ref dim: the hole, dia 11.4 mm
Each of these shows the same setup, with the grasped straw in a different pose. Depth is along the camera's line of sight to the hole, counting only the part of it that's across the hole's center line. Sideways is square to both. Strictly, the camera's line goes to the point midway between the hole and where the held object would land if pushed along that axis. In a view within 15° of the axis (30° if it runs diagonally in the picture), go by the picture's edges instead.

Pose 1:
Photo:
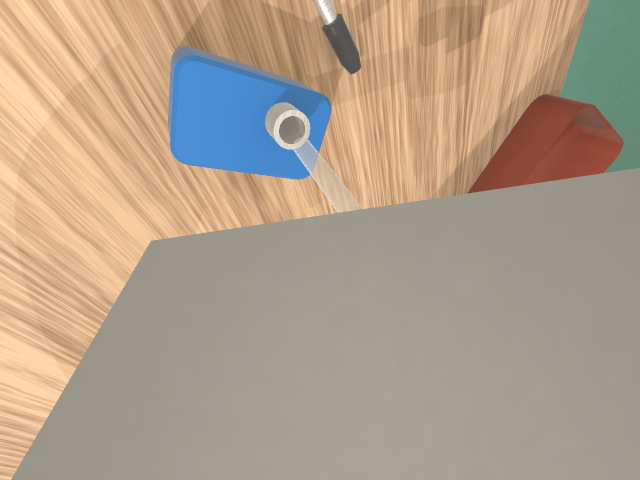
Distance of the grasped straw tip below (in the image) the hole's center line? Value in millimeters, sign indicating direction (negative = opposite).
3.7
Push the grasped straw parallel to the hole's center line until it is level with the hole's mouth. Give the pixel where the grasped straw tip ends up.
(294, 139)

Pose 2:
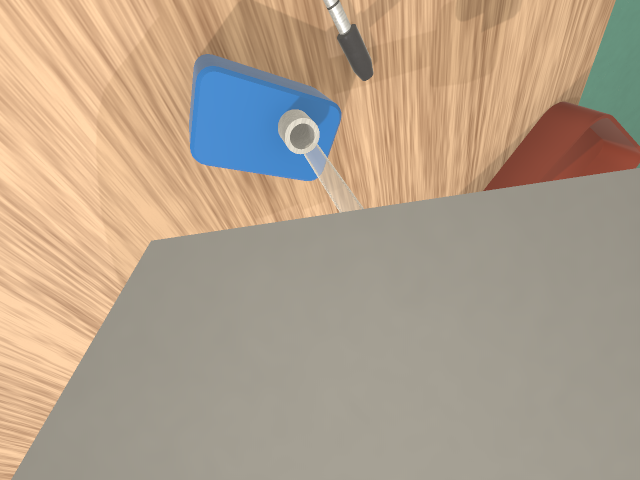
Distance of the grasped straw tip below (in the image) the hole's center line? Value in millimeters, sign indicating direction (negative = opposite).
1.9
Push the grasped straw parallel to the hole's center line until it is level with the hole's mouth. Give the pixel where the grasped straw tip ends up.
(303, 140)

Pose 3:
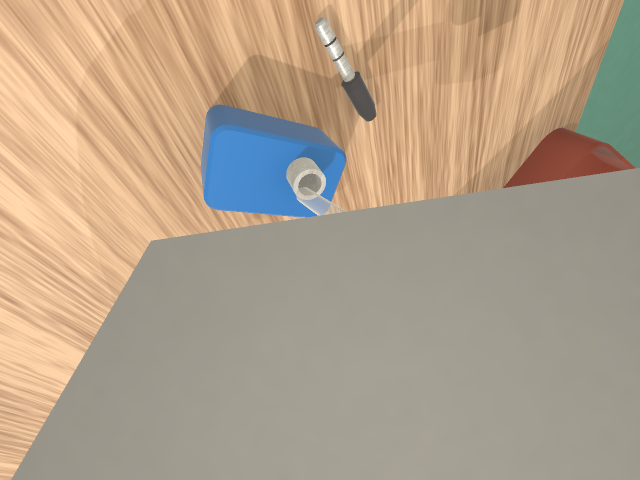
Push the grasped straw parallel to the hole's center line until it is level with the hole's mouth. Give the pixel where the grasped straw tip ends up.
(300, 189)

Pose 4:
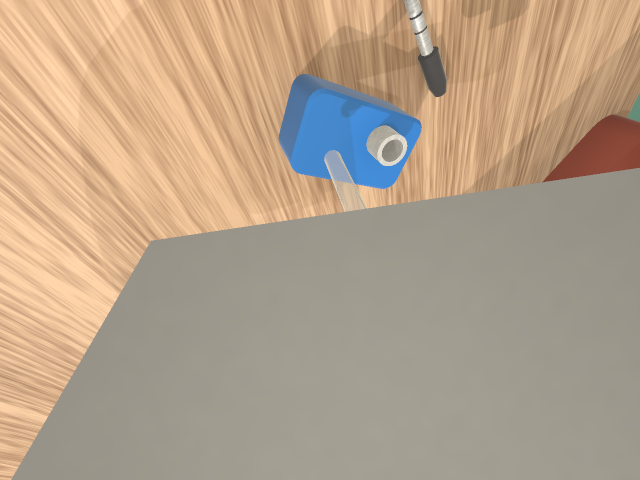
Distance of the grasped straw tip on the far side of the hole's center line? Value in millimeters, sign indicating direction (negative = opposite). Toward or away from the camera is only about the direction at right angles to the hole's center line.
-27.3
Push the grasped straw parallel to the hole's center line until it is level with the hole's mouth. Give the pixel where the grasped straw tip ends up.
(326, 150)

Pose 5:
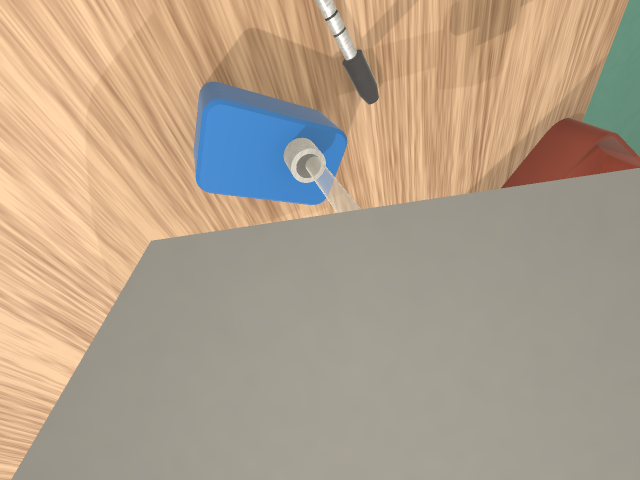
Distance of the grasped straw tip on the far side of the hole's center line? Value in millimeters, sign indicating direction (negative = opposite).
-0.4
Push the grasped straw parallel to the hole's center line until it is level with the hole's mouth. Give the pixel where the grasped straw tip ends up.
(312, 162)

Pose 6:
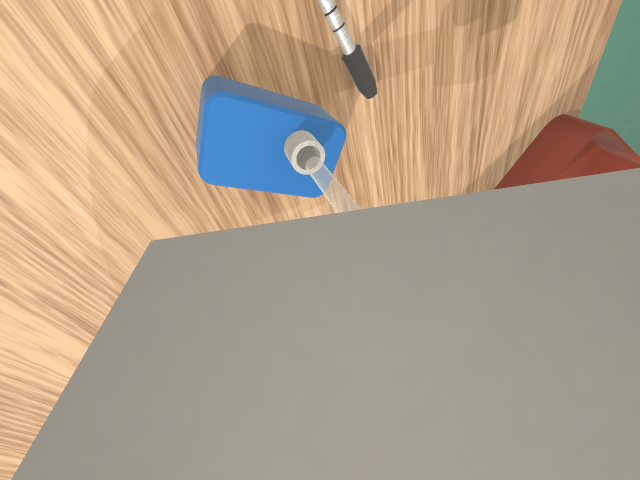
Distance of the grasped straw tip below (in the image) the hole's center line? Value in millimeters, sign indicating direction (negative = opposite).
0.0
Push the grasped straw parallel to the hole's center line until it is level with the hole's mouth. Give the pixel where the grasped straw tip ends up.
(308, 158)

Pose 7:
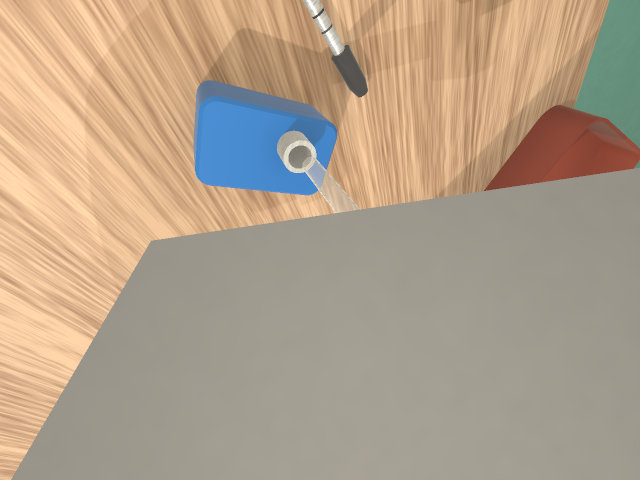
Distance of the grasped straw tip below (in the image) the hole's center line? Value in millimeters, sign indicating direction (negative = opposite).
-2.2
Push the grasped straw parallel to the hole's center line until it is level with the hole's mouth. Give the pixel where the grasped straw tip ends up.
(301, 152)

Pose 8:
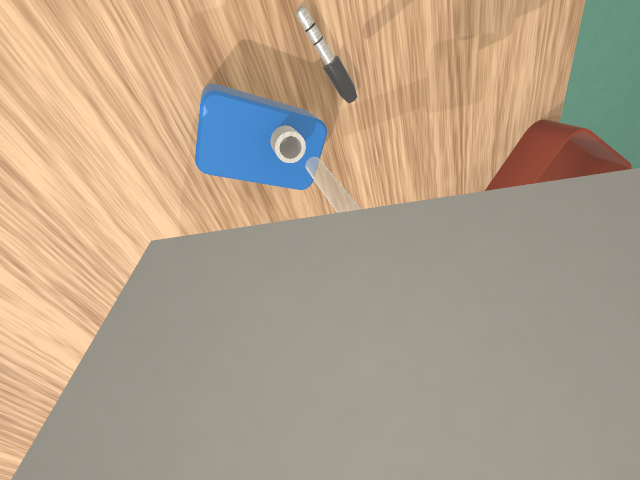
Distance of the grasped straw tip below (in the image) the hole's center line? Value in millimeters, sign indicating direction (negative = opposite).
-0.6
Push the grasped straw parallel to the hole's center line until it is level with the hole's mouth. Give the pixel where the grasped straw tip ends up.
(297, 145)
